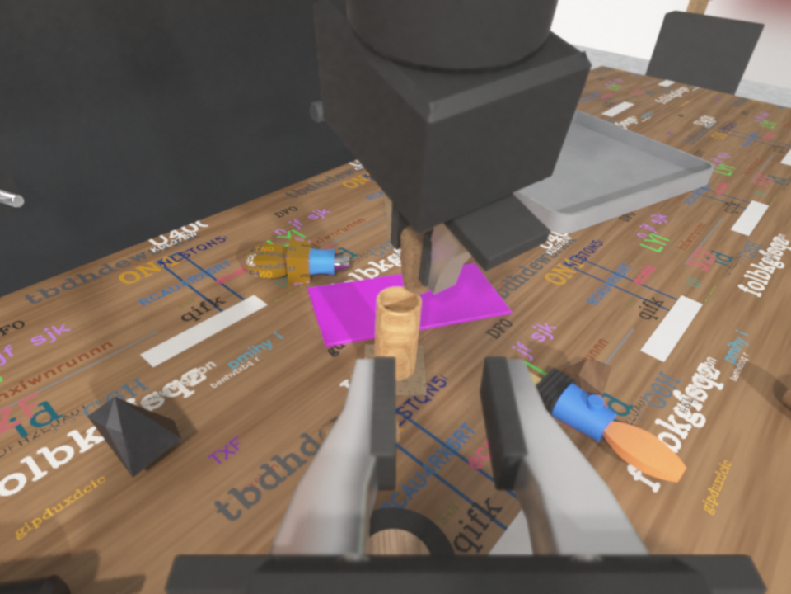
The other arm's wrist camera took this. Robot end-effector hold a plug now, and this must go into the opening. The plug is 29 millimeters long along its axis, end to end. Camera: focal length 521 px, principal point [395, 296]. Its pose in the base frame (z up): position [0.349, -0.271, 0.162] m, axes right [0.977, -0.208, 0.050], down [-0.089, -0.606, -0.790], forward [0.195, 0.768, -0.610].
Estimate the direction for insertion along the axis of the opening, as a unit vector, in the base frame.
[0.00, 0.00, -1.00]
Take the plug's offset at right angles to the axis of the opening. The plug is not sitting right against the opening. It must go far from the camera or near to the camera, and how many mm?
Near to the camera, by 10.3 mm.
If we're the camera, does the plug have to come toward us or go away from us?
toward us
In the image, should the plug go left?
Yes
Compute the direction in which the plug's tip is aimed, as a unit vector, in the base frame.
[0.07, 0.28, -0.96]
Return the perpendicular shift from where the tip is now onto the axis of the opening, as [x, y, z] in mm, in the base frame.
[-10.1, -7.9, 0.0]
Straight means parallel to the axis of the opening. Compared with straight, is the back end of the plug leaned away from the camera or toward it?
Toward the camera
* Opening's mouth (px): [399, 299]
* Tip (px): [417, 281]
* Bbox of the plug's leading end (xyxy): [402, 270, 432, 293]
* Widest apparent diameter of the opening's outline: 39 px
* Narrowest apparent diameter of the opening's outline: 24 px
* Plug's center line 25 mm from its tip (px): [421, 244]
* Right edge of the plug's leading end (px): [432, 283]
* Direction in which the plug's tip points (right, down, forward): [-0.03, 0.58, 0.81]
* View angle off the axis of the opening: 52°
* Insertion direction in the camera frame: [-0.05, 0.79, 0.61]
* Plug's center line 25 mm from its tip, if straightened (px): [422, 233]
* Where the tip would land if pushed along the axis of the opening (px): [417, 286]
